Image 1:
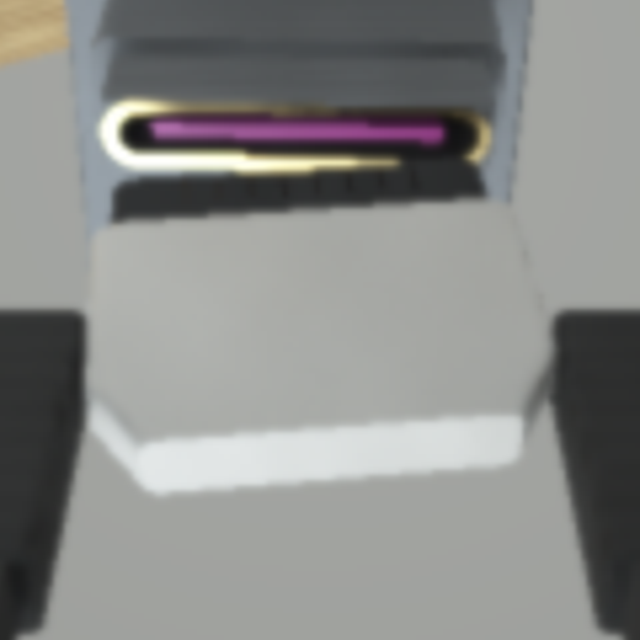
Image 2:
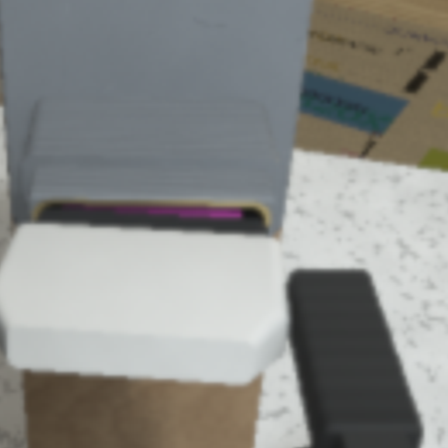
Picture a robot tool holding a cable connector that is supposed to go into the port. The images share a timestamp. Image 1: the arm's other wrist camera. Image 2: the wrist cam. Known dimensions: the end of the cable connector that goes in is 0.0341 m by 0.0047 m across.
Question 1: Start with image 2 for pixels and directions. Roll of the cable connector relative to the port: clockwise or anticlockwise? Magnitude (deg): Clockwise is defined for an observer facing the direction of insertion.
1° anticlockwise

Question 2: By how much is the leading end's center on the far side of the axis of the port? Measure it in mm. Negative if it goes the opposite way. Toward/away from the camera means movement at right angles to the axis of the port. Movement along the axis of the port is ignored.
-2.2

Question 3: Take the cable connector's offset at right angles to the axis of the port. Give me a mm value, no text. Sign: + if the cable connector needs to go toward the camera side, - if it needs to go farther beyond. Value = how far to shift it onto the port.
-2.2

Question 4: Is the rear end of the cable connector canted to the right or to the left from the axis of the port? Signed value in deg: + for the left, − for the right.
6

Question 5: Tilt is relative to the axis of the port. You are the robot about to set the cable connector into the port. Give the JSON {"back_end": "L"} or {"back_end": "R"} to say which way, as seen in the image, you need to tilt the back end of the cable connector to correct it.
{"back_end": "R"}

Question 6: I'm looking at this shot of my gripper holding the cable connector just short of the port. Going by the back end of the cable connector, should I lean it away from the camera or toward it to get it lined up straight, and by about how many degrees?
Away from the camera, 8°

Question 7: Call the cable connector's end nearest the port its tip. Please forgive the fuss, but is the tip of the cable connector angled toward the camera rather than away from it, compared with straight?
No

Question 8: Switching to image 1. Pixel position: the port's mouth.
(297, 136)

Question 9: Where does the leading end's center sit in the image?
(297, 184)

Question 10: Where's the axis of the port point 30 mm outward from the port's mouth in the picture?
(291, 351)

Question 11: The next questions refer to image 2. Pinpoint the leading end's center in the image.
(151, 226)

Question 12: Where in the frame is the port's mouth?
(151, 218)

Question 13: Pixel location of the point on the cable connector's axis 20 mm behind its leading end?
(137, 304)

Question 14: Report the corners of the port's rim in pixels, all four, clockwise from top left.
(40, 203), (263, 206), (260, 233), (41, 230)

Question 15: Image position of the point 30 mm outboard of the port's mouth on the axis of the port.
(155, 364)

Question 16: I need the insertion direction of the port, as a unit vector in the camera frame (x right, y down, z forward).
[0.00, -0.52, 0.85]

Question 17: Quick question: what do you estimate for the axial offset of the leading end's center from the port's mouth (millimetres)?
4.8

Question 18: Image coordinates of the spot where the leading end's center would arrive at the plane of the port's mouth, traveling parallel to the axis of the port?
(151, 206)

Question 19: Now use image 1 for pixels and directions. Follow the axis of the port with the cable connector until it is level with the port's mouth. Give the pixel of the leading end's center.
(298, 155)
